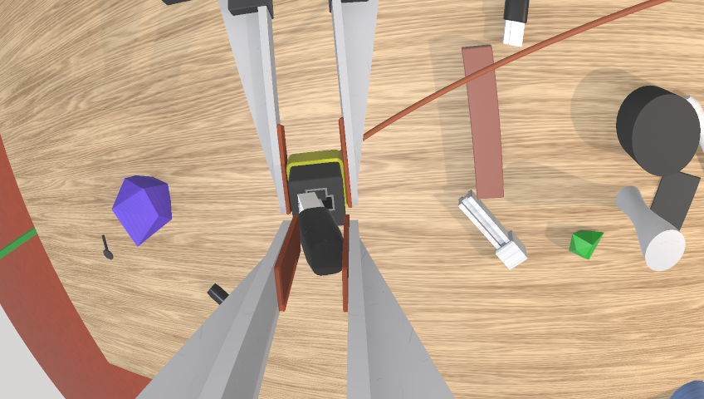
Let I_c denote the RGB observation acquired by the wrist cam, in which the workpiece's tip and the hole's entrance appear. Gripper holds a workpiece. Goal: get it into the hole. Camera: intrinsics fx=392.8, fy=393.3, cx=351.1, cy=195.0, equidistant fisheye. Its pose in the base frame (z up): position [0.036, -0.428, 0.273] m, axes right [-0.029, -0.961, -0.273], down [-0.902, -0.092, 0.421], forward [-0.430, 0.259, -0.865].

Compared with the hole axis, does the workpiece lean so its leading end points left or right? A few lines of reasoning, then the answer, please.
Leading end at (306, 206)
30 mm back along its center line: (324, 247)
If it were straight, that would be at (306, 248)
The difference has a component of 17.9 px right
At about 3.11 px/mm, that's 17.9 / 3.11 = 5.8 mm
Its rear end leans asin(5.8 / 30) = 11° that way, so its leading end points left
Answer: left
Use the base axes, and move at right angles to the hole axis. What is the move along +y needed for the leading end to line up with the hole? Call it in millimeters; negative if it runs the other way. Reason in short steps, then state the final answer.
Move right ≈ 4.3 mm, along [-0.07, -0.93, -0.36]
Move to the far side ≈ -0.3 mm, along [-1.00, 0.06, 0.02]
y: 4.3 × -0.93 + -0.3 × 0.06 = -4.0 mm
Answer: -4.0
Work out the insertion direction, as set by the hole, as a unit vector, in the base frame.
[0.00, 0.36, -0.93]
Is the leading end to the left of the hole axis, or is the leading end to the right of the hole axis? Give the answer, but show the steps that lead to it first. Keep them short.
Leading end at (306, 206), hole at (317, 204)
Gap along the axis ≈ 1.2 mm
Pushed straight in, it lands at (306, 204)
Its miss has a component of 10.9 px left
Scale that way ≈ 2.56 px/mm
Offset = 10.9 / 2.56 = 4.3 mm
Answer: left
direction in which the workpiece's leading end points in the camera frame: [-0.28, -0.41, 0.87]
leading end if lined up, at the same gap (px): (317, 205)
